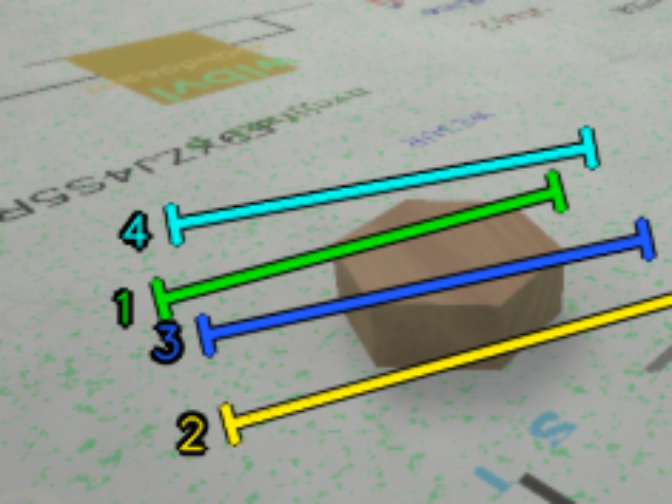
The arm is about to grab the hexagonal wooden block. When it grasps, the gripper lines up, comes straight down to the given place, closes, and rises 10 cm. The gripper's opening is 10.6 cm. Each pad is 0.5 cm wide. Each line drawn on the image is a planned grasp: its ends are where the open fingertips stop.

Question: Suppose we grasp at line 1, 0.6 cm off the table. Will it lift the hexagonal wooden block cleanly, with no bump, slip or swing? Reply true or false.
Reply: false
